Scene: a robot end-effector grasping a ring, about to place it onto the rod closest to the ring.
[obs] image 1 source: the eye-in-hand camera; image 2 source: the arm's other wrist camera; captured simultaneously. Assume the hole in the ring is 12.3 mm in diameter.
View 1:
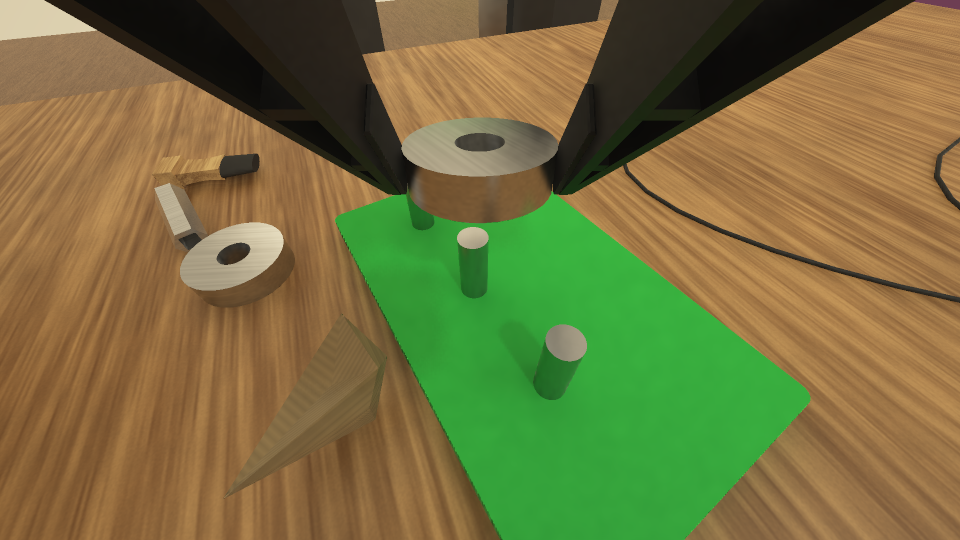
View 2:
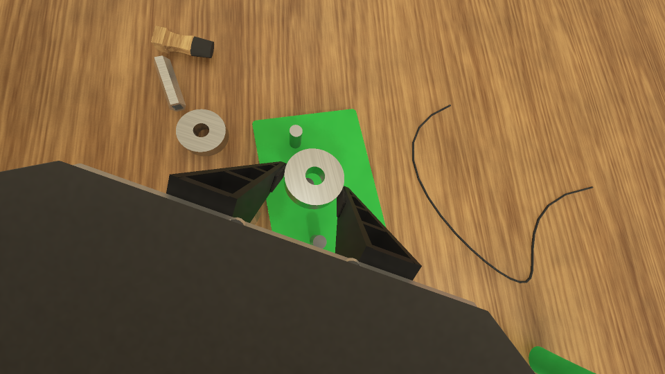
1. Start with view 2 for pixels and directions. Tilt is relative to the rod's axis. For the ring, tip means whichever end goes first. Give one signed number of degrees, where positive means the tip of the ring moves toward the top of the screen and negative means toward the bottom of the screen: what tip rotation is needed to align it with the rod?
7.7
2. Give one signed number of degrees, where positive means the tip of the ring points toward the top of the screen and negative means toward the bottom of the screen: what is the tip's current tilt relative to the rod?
-7.7
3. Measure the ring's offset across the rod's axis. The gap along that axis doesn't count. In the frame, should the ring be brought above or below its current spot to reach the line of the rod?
Above
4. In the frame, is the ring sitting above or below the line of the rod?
Below
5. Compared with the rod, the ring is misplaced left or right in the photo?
Right
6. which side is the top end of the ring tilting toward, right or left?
right
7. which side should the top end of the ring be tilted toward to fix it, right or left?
left
